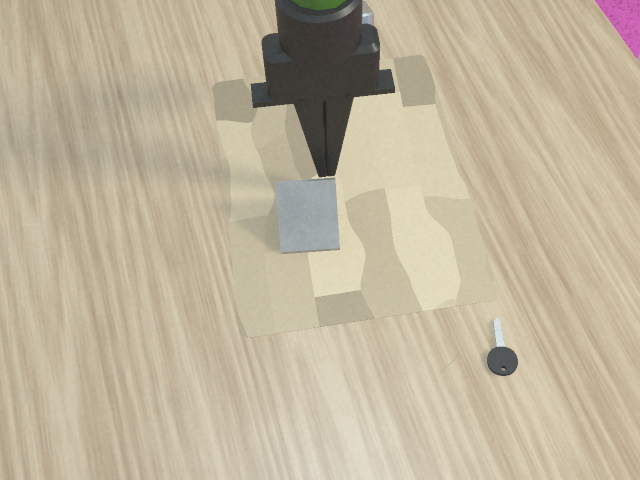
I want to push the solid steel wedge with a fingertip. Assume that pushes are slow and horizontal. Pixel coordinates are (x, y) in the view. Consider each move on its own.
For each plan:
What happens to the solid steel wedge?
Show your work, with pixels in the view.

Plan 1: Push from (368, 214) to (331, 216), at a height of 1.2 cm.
Center of mass: (307, 214)
Looking along the push, its line passes 0.2 cm left of the center of mass.
That leaves almost no lever to turn it.
Answer: It slides along with almost no turn.

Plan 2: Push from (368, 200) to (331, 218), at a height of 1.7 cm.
Center of mass: (307, 214)
Looking along the push, its line passes 1.5 cm left of the center of mass.
Pushing on the left turns it clockwise.
Answer: It slides, and turns clockwise by about 10° (seen from above).

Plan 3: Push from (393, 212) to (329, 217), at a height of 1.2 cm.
Center of mass: (307, 214)
Looking along the push, its line passes 0.2 cm left of the center of mass.
That leaves almost no lever to turn it.
Answer: It slides along with almost no turn.
